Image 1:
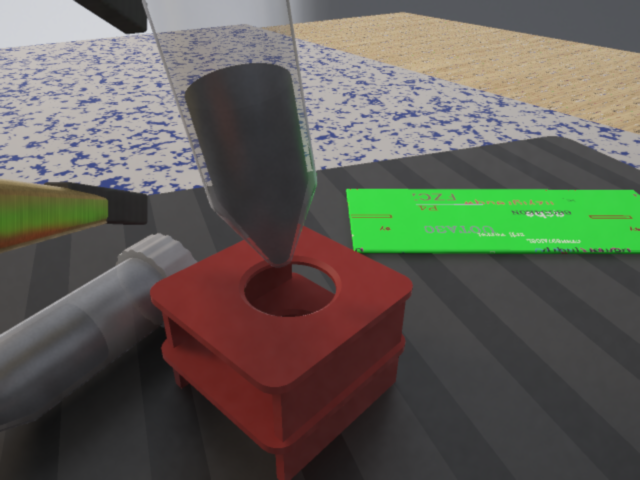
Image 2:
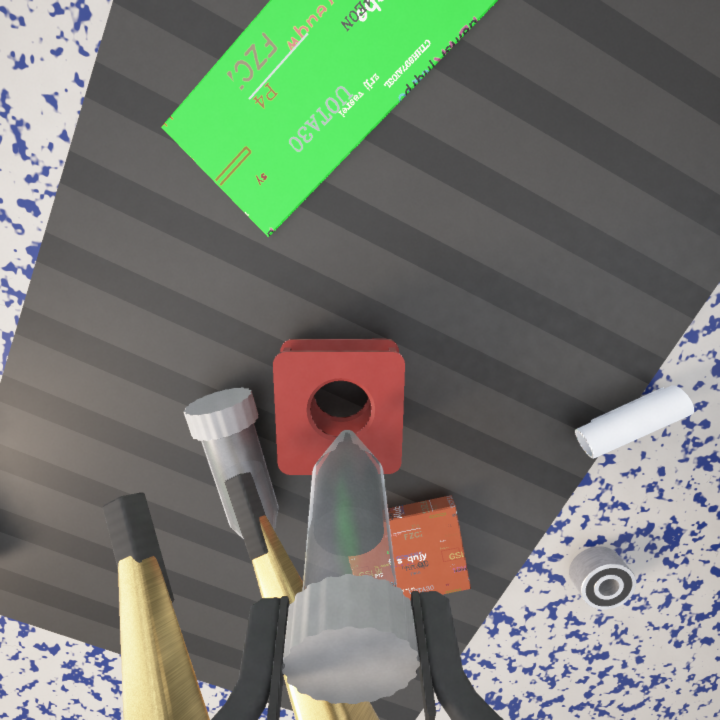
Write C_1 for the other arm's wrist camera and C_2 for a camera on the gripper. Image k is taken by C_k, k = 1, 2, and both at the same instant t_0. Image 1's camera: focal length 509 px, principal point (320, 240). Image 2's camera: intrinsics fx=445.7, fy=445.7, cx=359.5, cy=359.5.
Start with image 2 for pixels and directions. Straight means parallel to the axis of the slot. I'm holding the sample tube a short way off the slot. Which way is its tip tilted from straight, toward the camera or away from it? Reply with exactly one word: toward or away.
toward
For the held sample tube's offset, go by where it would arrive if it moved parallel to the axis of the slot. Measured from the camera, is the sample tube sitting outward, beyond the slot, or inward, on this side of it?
Outward
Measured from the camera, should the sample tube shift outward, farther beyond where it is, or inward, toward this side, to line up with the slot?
Inward
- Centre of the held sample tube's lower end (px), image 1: (280, 259)
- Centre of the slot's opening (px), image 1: (290, 283)
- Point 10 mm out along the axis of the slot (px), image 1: (289, 253)
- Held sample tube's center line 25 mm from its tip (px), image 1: (260, 178)
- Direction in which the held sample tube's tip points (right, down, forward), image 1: [0.13, 0.75, 0.65]
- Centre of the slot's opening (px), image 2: (340, 410)
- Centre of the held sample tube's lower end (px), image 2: (347, 436)
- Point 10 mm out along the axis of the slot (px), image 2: (340, 420)
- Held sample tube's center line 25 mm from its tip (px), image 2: (348, 480)
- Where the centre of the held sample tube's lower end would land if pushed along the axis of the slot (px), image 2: (347, 423)
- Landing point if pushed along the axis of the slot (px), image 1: (281, 297)
